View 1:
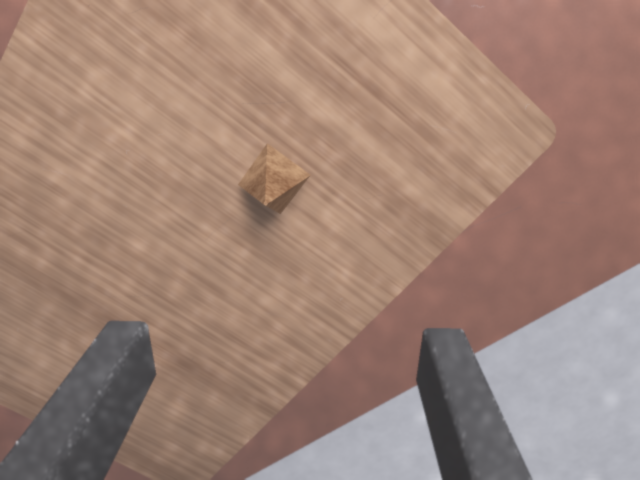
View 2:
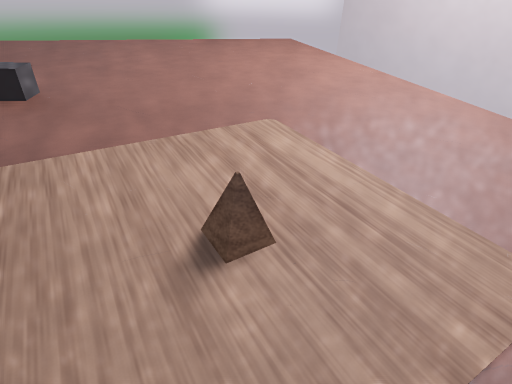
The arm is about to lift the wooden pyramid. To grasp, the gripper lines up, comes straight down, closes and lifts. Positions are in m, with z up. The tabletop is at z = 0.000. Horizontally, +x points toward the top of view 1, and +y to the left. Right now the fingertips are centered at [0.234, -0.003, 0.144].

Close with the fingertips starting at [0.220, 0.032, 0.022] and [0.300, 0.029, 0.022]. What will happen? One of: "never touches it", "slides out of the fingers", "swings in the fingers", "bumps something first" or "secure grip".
slides out of the fingers
